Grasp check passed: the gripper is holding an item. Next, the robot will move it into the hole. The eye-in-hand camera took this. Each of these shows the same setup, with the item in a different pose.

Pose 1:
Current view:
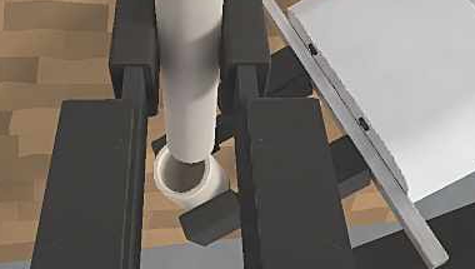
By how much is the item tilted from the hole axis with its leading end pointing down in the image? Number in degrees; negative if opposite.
+10
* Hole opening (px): (181, 167)

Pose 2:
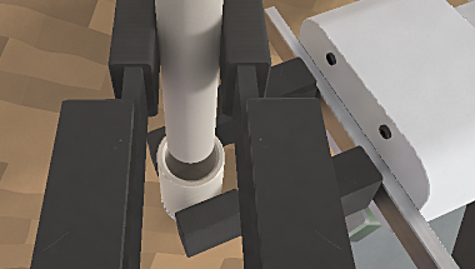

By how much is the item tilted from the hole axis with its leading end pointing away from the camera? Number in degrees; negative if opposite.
0
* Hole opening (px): (190, 154)

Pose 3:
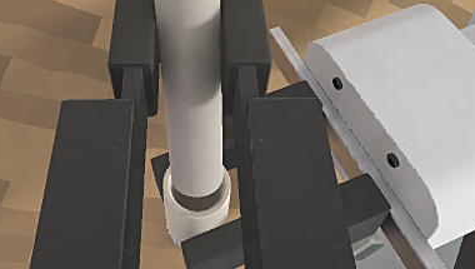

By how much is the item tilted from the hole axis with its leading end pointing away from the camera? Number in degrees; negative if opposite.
-16
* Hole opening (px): (196, 184)

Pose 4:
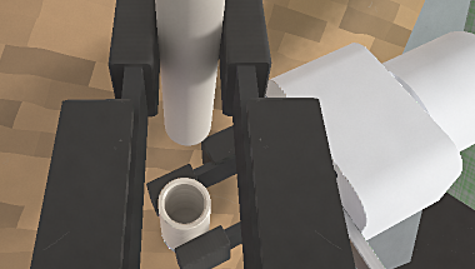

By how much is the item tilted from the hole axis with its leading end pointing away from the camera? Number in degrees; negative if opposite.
+7
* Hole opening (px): (184, 202)

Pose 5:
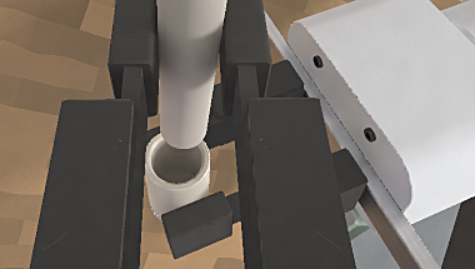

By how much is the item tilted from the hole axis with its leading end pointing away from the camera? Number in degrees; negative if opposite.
+6
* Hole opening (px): (176, 157)

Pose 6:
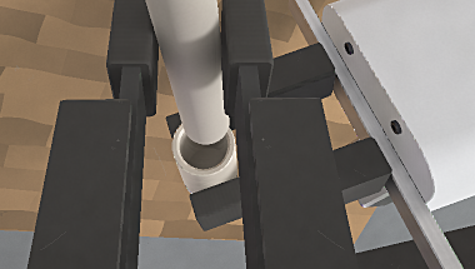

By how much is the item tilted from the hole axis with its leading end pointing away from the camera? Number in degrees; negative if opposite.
0
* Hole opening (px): (203, 144)

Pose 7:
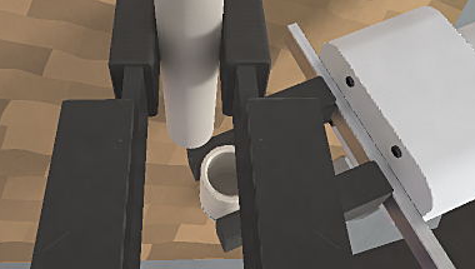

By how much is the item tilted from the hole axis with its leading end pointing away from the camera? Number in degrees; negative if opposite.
0
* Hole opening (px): (229, 172)

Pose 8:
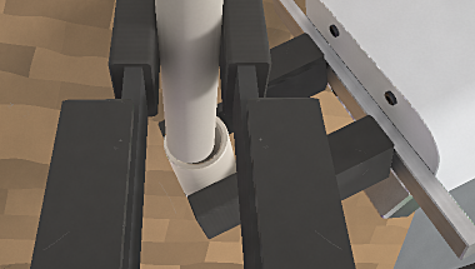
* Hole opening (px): (195, 139)
